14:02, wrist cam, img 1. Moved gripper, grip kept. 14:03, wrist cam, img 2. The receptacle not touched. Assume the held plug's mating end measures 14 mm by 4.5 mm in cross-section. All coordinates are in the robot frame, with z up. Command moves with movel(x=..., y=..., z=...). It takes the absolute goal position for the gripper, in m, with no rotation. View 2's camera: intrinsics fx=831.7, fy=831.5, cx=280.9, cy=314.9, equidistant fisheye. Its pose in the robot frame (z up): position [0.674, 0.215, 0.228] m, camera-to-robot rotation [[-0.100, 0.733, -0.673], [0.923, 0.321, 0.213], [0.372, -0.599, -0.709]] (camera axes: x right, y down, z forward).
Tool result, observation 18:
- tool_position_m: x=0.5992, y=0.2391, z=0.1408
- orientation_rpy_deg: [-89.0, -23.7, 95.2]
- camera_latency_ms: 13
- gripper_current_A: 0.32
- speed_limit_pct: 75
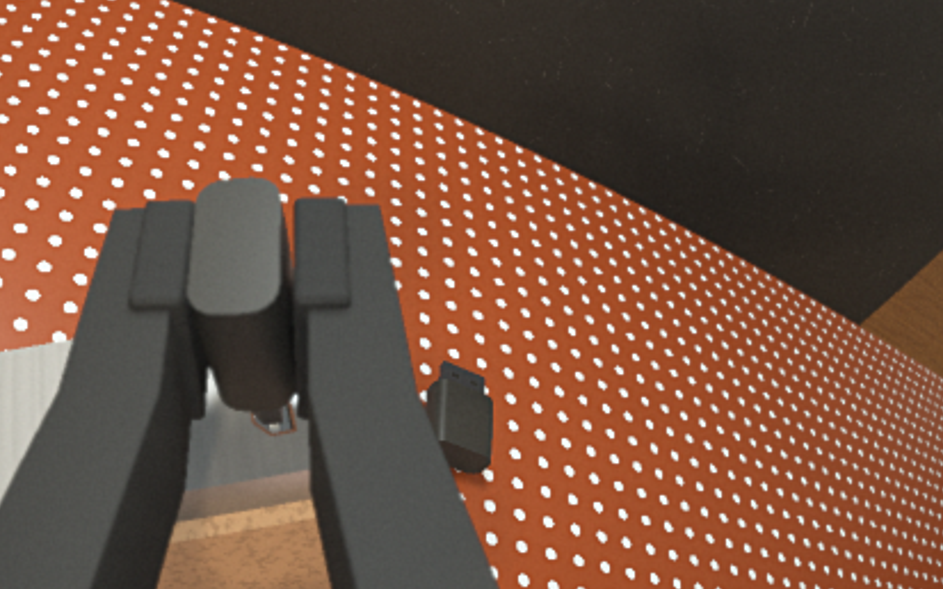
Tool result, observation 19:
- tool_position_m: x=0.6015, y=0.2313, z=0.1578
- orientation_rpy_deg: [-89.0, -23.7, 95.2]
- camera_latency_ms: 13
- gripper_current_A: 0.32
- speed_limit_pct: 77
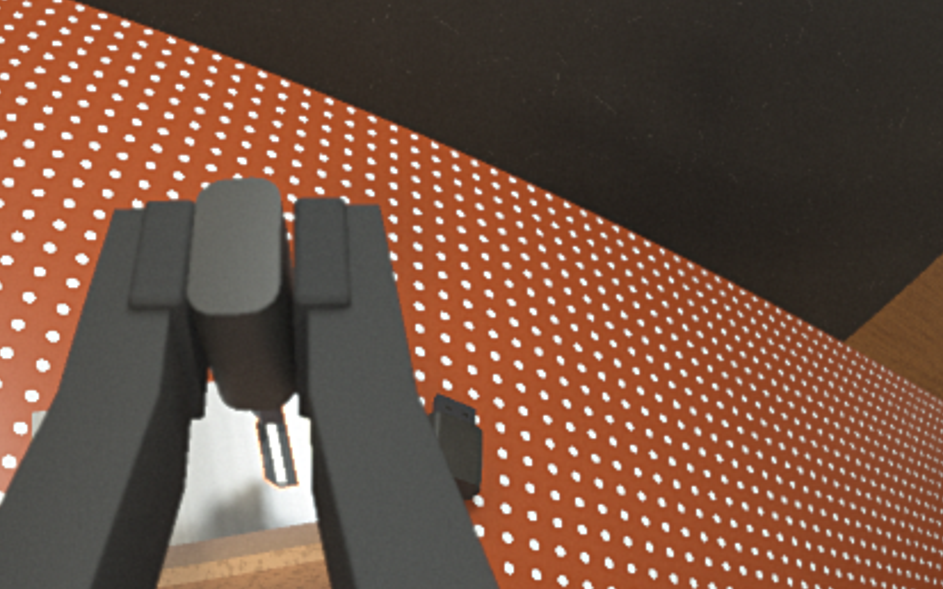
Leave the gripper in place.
movel(x=0.6015, y=0.2313, z=0.1578)

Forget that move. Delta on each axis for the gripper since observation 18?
x=0.0023, y=-0.0078, z=0.0170

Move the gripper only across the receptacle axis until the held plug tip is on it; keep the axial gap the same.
movel(x=0.6016, y=0.2311, z=0.1577)
